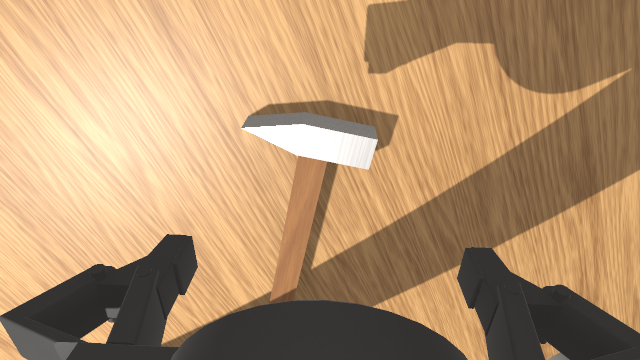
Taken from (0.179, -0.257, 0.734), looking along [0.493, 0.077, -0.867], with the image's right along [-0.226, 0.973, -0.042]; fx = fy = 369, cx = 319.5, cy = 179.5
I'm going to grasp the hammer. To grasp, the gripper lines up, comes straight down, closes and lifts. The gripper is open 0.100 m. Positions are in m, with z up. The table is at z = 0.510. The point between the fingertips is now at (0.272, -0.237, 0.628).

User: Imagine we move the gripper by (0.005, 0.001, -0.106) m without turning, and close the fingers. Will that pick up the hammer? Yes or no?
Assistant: Yes

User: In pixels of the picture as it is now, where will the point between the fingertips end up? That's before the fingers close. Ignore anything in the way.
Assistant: (330, 149)

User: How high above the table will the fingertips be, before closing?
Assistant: 0.012 m

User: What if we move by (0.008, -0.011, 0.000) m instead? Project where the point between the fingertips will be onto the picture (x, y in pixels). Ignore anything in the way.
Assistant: (293, 265)

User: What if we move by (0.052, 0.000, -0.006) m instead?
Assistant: (300, 331)

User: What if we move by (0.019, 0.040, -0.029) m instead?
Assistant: (400, 261)
